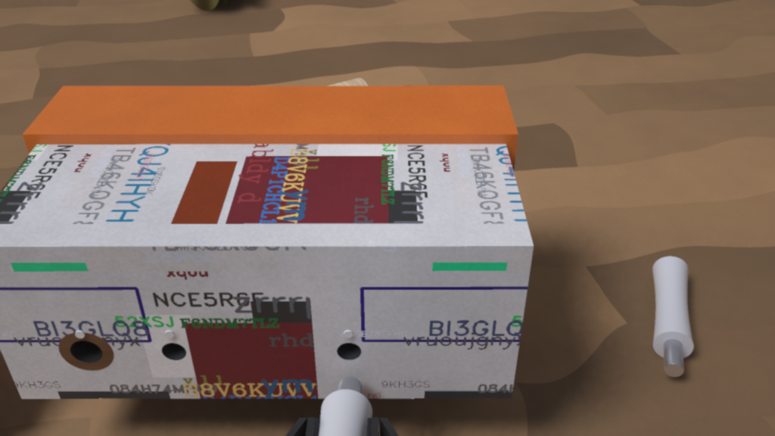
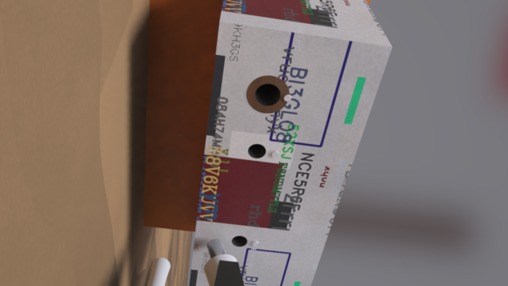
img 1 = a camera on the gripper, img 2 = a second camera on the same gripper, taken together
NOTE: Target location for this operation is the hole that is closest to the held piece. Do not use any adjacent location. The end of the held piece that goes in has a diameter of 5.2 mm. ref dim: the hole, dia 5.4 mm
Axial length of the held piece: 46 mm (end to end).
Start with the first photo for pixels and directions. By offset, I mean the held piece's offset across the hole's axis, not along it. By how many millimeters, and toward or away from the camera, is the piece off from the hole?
8 mm away from the camera.
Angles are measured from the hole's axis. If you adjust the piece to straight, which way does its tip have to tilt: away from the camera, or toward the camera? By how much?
Toward the camera, 15.8 degrees
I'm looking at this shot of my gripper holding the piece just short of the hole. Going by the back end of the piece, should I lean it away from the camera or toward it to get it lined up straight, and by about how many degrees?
Away from the camera, 15.8°
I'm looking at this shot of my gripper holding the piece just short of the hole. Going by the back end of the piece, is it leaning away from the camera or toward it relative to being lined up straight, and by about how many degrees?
Toward the camera, 15.8°
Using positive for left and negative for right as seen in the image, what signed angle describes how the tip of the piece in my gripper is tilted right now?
-3.1°
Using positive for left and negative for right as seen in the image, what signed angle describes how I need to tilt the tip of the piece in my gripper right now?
3.1°
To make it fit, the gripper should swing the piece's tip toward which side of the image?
Left
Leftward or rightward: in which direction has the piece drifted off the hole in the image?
Rightward
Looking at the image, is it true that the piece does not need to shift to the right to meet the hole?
Yes
